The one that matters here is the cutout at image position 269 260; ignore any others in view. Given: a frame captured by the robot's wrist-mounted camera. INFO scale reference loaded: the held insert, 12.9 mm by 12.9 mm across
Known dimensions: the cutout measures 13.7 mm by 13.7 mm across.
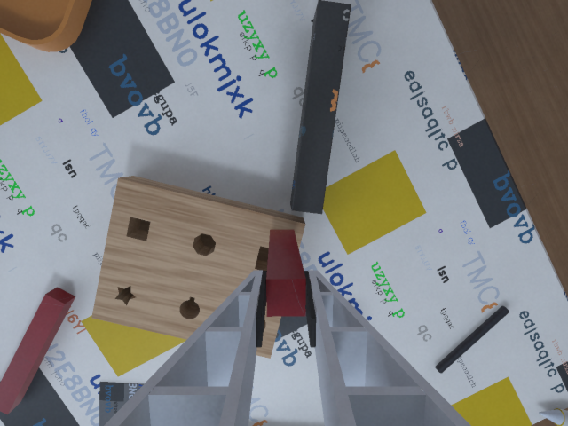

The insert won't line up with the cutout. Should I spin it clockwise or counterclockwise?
Spin it 14° clockwise.

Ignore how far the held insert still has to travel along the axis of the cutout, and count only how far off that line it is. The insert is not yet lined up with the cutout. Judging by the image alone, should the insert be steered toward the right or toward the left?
Toward the left

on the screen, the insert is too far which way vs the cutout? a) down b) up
b

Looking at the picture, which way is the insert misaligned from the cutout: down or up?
Up

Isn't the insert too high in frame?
Yes
